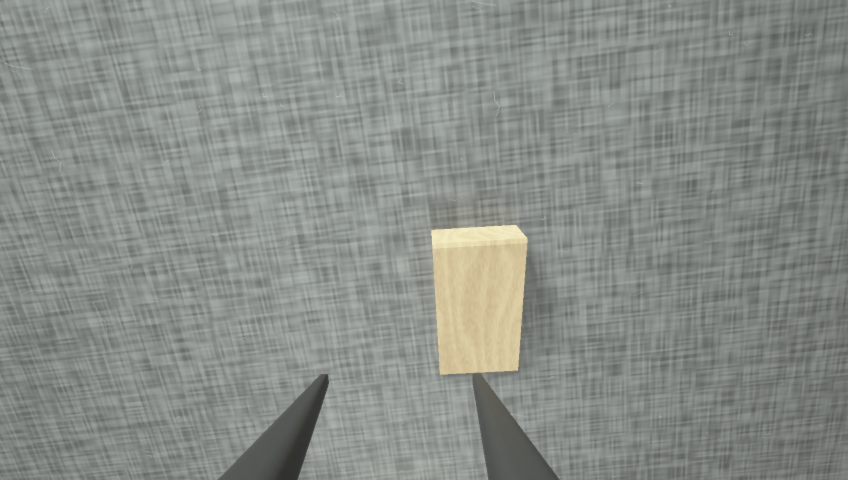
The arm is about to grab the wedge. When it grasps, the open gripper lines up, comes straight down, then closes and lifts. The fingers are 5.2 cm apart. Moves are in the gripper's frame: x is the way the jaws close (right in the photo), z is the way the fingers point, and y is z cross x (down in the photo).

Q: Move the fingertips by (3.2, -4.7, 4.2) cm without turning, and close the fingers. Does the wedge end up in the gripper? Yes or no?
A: No

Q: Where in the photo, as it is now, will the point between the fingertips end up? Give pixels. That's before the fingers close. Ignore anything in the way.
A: (478, 224)

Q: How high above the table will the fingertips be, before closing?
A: 0.9 cm

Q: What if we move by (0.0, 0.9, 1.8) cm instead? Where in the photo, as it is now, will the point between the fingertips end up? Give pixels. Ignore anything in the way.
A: (403, 373)

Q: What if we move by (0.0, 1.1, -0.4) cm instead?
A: (400, 410)

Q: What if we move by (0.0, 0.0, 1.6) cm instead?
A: (402, 355)

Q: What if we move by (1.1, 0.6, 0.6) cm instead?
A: (430, 381)

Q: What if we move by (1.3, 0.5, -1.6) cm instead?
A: (437, 420)

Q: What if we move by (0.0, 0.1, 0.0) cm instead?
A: (399, 380)
